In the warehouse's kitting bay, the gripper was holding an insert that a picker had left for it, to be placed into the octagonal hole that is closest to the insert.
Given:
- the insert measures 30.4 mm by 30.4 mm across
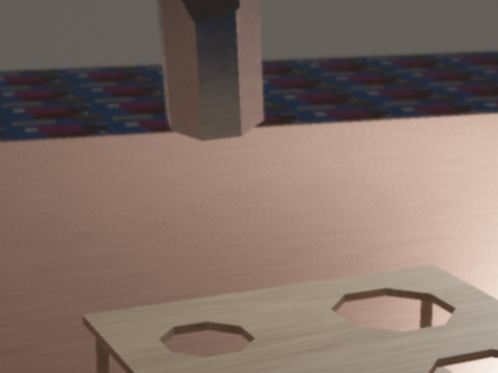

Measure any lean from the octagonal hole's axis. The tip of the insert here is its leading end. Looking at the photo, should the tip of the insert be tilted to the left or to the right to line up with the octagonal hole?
To the left.
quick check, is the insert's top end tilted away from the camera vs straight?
no
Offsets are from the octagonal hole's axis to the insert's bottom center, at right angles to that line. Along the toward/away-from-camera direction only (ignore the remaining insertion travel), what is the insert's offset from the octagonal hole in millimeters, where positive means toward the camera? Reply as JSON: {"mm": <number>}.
{"mm": -1.9}
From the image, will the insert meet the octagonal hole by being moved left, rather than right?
Yes
